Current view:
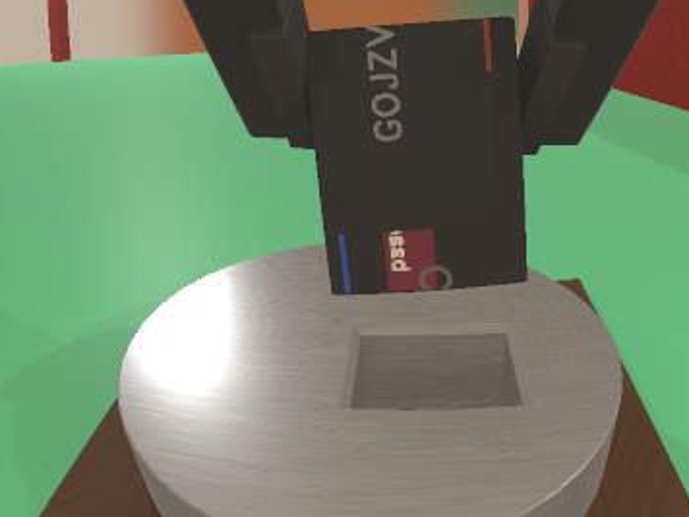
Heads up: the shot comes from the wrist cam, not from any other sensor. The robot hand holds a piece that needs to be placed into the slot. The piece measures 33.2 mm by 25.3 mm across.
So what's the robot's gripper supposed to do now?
Tilt the piece's top 4° right and 6° closer to the camera, pivoting on its bottom. Shift the piece 1.3 mm right and 11.3 mm farther from the camera. Then push it straight in.

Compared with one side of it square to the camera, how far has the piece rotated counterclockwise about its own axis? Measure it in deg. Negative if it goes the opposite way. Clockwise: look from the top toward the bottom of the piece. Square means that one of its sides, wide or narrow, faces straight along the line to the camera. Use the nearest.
-1
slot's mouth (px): (435, 363)
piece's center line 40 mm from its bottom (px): (412, 52)
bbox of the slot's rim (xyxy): [349, 326, 523, 402]
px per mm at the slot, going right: 4.3
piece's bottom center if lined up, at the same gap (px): (435, 238)
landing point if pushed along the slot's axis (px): (429, 394)
